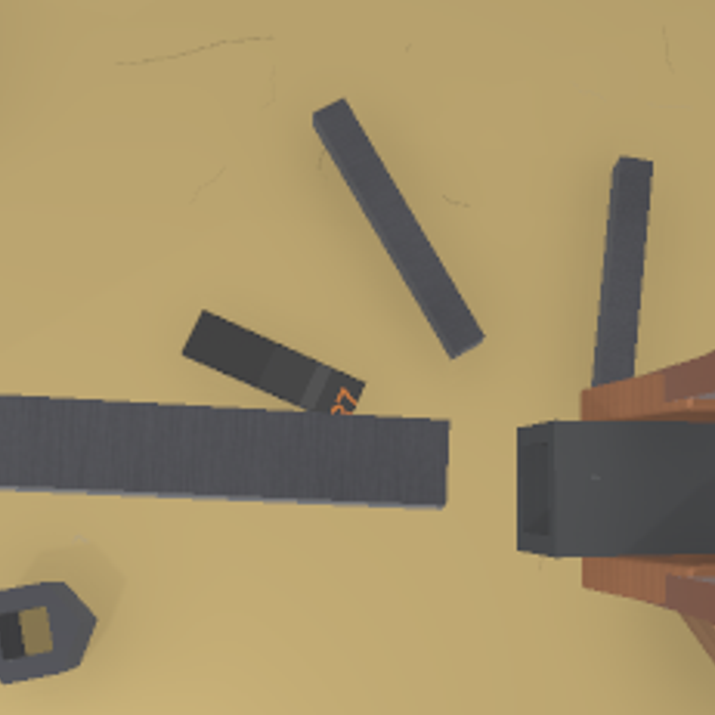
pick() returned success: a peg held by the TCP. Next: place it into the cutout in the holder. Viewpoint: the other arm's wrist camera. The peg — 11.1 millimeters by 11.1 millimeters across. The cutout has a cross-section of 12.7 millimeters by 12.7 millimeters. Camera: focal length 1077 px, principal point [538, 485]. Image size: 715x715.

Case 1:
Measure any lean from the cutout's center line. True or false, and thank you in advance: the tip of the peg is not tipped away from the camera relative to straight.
True
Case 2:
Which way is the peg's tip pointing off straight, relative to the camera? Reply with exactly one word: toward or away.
toward
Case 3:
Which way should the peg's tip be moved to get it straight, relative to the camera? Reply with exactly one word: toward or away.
away
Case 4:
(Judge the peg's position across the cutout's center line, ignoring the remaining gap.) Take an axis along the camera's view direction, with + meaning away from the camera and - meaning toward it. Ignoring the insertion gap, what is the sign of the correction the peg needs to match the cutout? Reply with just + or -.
+
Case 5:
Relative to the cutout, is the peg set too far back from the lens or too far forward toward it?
Too far forward toward the lens, 4.6 mm.
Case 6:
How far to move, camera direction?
4.6 mm away from the camera.
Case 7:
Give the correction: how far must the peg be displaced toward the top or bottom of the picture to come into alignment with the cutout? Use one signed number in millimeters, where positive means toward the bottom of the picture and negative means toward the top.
+3.2 mm
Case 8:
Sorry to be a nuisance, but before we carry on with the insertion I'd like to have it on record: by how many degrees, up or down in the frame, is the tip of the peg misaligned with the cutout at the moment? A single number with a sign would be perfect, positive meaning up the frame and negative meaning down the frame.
-3°
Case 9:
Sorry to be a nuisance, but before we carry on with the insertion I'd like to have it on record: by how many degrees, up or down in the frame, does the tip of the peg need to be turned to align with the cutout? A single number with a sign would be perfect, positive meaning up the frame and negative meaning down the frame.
+3°
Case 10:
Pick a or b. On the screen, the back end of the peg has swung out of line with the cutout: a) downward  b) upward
b
